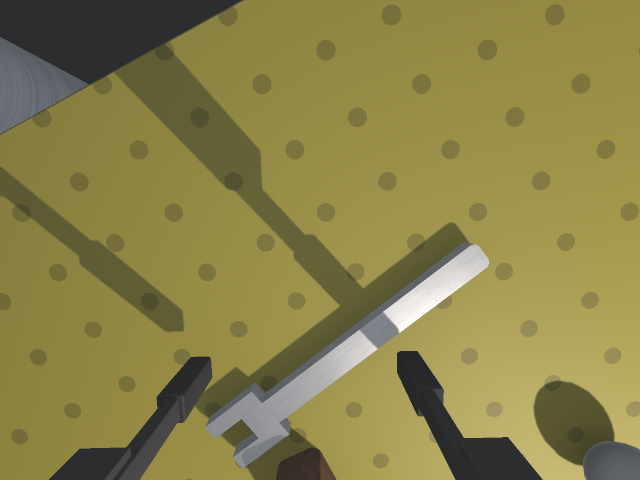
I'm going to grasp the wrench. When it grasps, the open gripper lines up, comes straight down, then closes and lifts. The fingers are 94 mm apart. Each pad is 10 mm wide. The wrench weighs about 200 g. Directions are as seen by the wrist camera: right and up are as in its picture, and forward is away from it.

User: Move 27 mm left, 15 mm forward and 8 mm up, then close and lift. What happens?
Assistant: A finger hits the wrench on the way in.
